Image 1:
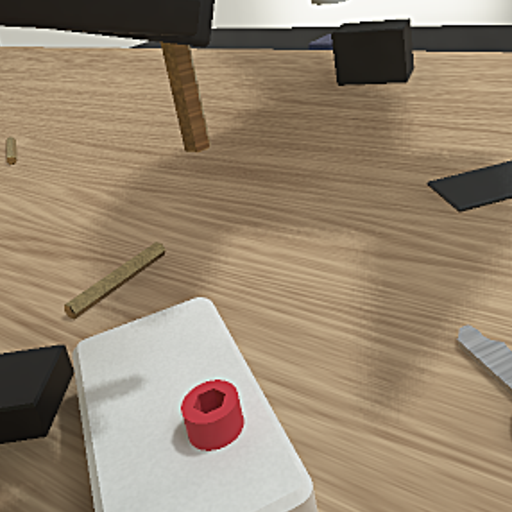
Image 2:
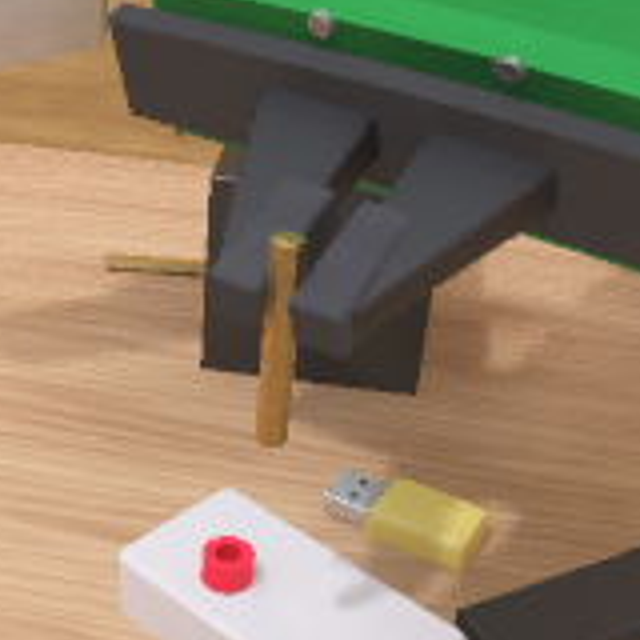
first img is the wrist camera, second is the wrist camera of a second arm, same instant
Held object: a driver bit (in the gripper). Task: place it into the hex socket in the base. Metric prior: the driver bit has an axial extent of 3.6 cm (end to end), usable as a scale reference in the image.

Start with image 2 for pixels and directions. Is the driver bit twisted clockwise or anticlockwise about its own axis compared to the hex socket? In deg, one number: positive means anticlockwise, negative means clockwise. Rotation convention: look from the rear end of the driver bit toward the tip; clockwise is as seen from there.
+11
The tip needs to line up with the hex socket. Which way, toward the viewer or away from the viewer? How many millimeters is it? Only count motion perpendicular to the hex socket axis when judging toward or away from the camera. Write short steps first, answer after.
Image 2: tip at (270, 441), hex socket at (228, 553)
Image 1: tip at (198, 148), hex socket at (209, 400)
Let g be the gap along the axis, d the offset away from image 2's camera, and s the offset to the right in image 2
s ≈ 5.7 mm
In image 2 it looks 18.3 mm out along the axis: 0.75 g + 0.66 d - 0.01 s = 18.3
In image 1 it looks 42.2 mm out along the axis: 0.75 g - 0.48 d + 0.46 s = 42.2
Solving: g = 40.9 mm, d = -18.6 mm
=> Away, 18.6 mm
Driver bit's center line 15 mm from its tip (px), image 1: (181, 69)
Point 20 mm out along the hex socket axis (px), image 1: (186, 308)
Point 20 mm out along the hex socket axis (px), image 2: (234, 470)
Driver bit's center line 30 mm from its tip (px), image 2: (285, 276)
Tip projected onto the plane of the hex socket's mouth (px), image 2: (253, 623)
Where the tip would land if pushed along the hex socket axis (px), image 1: (237, 328)
